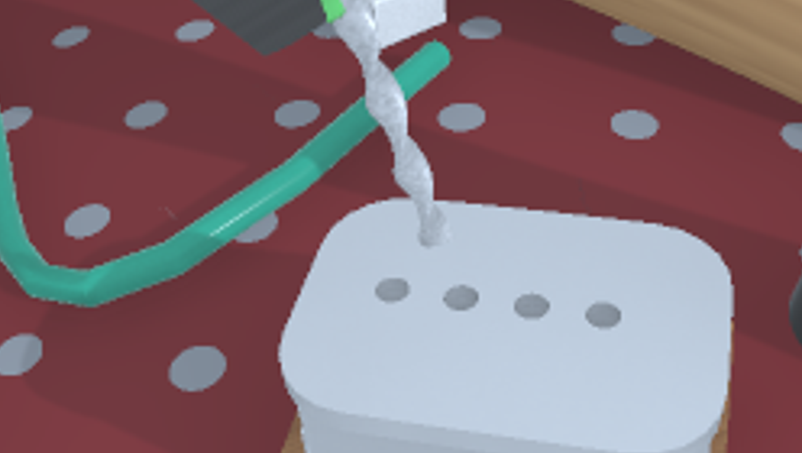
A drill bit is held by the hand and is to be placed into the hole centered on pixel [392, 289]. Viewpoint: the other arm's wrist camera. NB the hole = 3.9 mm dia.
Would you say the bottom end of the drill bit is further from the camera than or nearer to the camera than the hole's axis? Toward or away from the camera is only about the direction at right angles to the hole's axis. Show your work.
Lower end at (437, 240), hole at (392, 289)
Gap along the axis ≈ 10.2 mm
Pushed straight in, it lands at (443, 308)
Its miss has a component of 25.0 px nearer to the camera
Scale that way ≈ 6.53 px/mm
Offset = 25.0 / 6.53 = 3.8 mm
Answer: Nearer
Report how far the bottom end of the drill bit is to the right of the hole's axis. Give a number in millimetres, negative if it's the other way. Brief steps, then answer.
Lower end at (437, 240), hole at (392, 289)
Gap along the axis ≈ 10.2 mm
Pushed straight in, it lands at (443, 308)
Its miss has a component of 48.8 px to the right
Scale that way ≈ 9.1 px/mm
Offset = 48.8 / 9.1 = 5.4 mm
Answer: 5.4
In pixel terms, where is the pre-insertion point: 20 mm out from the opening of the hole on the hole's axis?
(371, 147)
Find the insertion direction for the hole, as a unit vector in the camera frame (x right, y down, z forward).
[0.09, 0.64, 0.76]
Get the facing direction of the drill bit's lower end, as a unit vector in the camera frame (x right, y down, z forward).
[0.28, 0.61, 0.74]
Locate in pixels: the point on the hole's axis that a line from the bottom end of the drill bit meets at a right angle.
(382, 221)
